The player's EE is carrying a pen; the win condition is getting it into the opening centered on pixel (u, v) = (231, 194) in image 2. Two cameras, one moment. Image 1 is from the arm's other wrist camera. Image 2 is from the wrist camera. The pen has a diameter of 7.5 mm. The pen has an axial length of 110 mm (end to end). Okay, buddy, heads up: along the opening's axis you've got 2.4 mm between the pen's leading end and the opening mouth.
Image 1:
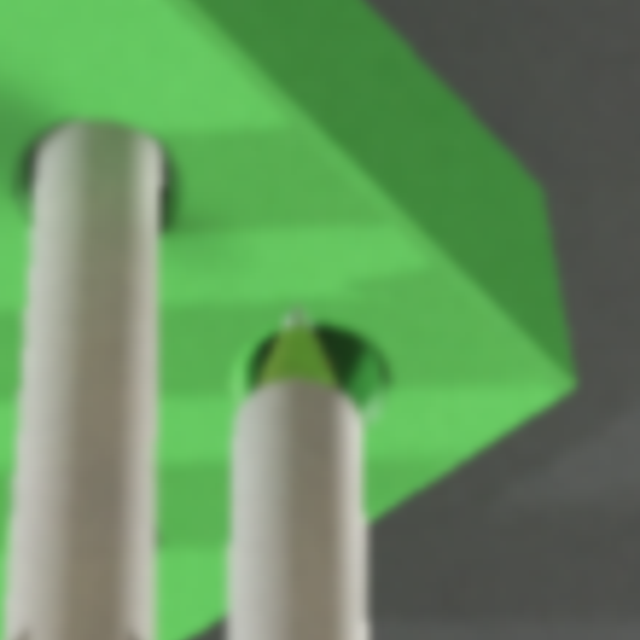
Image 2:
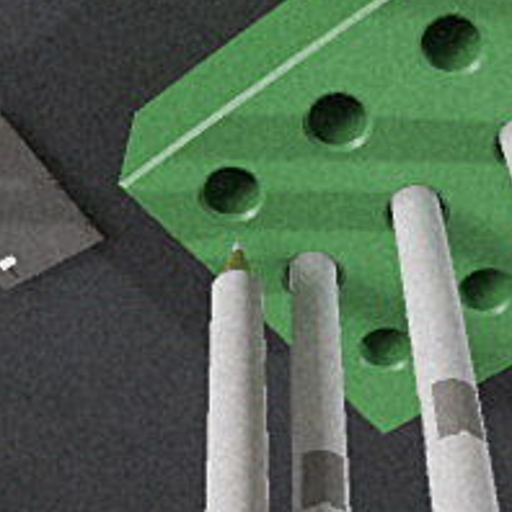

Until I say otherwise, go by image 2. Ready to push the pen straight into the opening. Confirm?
No. Move the pen 1.4 mm to the left and 7.7 mm nearer to the camera. Then slide it straight in.
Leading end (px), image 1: (297, 310)
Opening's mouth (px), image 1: (311, 384)
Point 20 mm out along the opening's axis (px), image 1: (323, 590)
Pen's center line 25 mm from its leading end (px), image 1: (297, 576)
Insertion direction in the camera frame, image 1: [-0.03, -0.67, 0.74]
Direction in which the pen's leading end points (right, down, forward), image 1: [0.00, -0.67, 0.74]
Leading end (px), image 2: (237, 244)
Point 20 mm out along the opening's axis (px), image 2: (226, 271)
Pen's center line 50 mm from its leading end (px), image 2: (237, 482)
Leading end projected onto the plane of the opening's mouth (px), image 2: (238, 235)
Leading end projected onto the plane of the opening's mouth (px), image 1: (296, 288)
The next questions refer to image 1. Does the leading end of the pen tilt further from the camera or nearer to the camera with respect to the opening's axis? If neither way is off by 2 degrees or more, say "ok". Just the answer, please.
ok
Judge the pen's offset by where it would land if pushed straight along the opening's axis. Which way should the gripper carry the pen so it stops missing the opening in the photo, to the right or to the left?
It should carry it to the right.
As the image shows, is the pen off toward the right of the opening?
No
